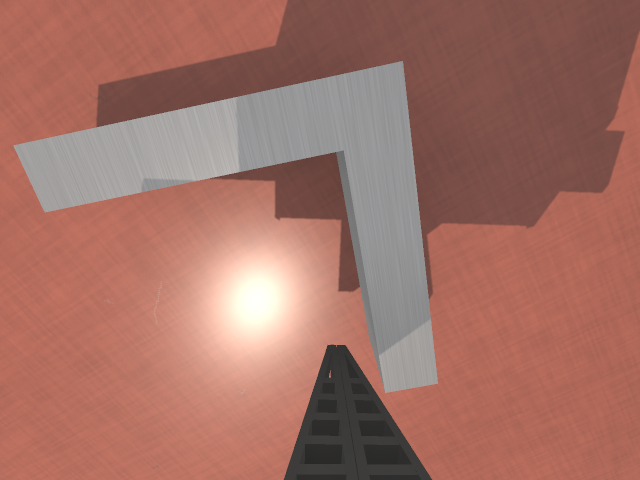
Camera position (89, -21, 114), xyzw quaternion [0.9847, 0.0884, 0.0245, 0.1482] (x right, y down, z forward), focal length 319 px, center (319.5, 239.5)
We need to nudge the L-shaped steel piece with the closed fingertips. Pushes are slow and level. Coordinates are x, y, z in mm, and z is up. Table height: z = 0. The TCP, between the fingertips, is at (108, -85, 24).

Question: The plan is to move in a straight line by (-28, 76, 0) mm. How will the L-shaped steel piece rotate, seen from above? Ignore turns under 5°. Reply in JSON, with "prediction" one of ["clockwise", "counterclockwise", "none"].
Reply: {"prediction": "none"}

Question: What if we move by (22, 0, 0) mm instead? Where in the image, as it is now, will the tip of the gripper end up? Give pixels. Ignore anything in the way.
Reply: (399, 360)

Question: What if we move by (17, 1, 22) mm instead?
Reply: (403, 409)

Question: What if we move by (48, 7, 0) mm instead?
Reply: (477, 355)
